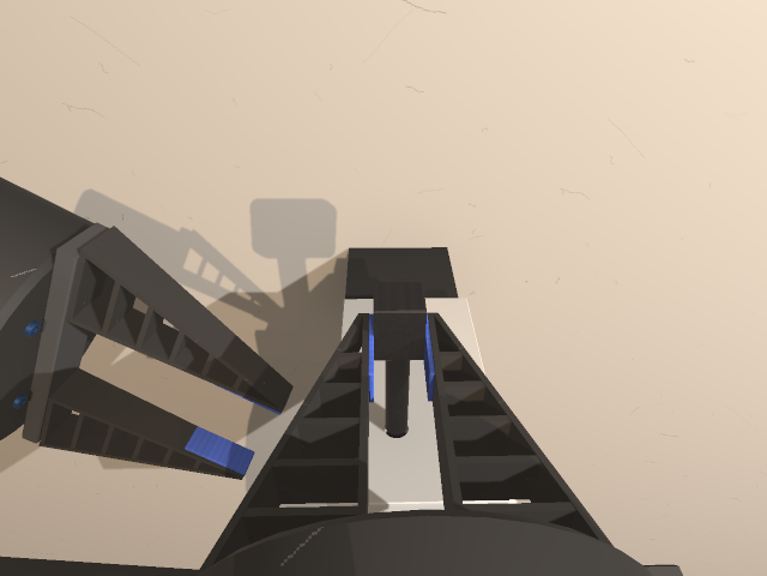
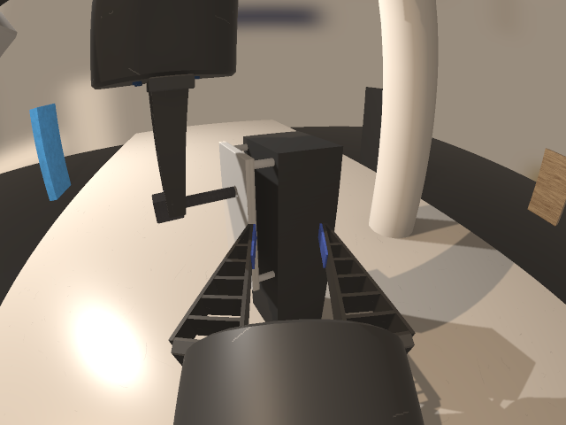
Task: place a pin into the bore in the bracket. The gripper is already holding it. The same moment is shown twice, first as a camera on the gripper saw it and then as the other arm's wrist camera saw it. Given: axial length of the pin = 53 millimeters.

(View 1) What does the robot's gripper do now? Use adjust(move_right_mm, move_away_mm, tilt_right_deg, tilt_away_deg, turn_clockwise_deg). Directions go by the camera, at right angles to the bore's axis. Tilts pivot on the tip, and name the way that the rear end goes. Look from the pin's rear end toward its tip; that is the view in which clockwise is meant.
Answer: adjust(0.0, 0.0, 0, 0, 0)
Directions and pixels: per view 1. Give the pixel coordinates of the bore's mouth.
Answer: (396, 428)
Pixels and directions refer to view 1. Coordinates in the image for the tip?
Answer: (396, 425)
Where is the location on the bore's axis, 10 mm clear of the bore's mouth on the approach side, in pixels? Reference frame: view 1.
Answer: (396, 407)
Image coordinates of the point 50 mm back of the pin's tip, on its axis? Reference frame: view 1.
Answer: (398, 303)
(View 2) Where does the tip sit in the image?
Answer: (233, 191)
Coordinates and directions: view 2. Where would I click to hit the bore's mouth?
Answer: (235, 191)
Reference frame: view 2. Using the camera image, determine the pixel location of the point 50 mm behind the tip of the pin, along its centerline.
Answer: (158, 208)
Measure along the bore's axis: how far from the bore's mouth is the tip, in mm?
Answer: 1.2 mm
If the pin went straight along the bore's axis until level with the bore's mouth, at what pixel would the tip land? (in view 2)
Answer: (235, 191)
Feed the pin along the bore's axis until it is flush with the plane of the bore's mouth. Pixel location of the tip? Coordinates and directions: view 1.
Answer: (396, 428)
